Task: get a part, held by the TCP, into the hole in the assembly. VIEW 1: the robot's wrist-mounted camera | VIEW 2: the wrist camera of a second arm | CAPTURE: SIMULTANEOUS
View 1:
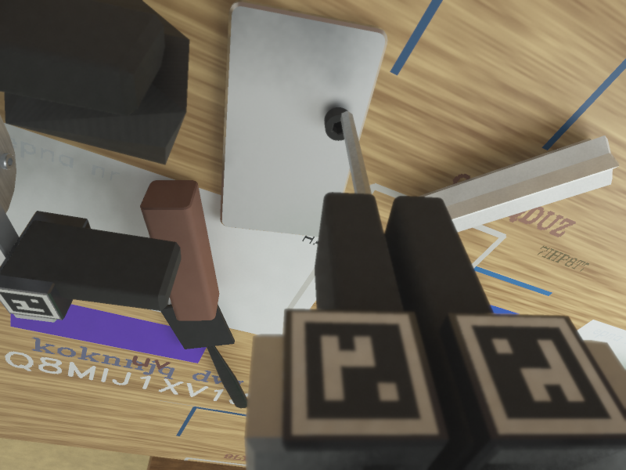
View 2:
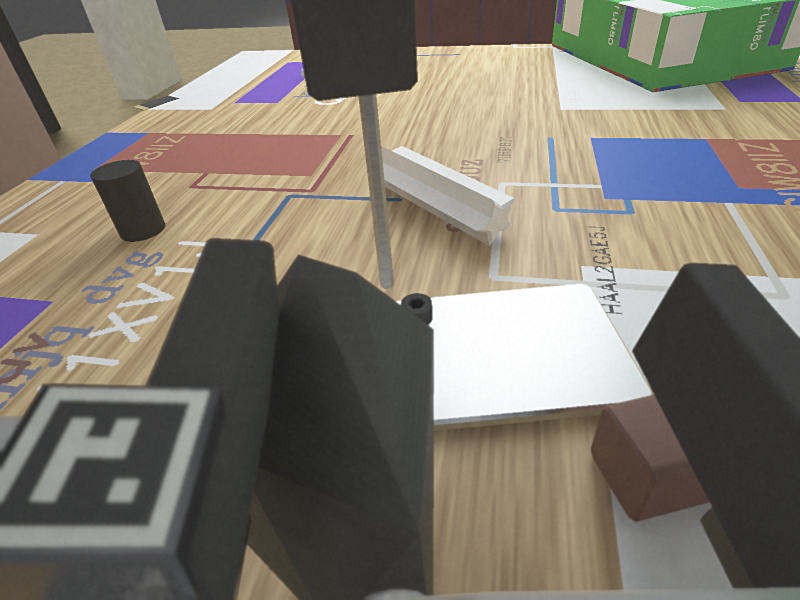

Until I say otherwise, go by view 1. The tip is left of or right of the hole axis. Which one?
Right

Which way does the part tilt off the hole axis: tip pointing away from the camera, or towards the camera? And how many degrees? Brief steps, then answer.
If it were straight, the part would be seen about 27° from end-on
It's seen about 27° from end-on
Its back end leans 27 - 27 = 0°
Answer: 0 deg

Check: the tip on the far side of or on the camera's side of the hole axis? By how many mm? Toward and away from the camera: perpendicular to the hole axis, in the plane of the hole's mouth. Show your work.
View 1: tip at (346, 116), hole at (339, 128)
View 2: tip at (387, 285), hole at (416, 303)
Let g be the gap along the axis, d the offset away from view 1's camera, and s the offset to the right in view 1
s ≈ 3.1 mm
In view 1 it looks -3.1 mm out along the axis: 0.47 g + 0.88 d - 0.02 s = -3.1
In view 2 it looks 5.6 mm out along the axis: 0.77 g + 0.28 d + 0.57 s = 5.6
Solving: g = 7.7 mm, d = -7.6 mm
Answer: 7.6 mm to the camera's side

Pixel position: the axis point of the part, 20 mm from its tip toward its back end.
(353, 148)

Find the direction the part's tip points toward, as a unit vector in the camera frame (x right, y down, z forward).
[-0.04, -0.67, 0.74]

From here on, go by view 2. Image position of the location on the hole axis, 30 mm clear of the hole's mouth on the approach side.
(411, 216)

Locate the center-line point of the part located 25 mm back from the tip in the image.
(379, 210)

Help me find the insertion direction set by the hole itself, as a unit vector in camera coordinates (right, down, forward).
[0.07, 0.77, 0.63]

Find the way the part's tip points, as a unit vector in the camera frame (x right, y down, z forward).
[0.07, 0.77, 0.63]

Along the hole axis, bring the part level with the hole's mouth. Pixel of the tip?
(389, 306)

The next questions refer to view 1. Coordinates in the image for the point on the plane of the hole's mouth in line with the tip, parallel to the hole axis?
(344, 105)
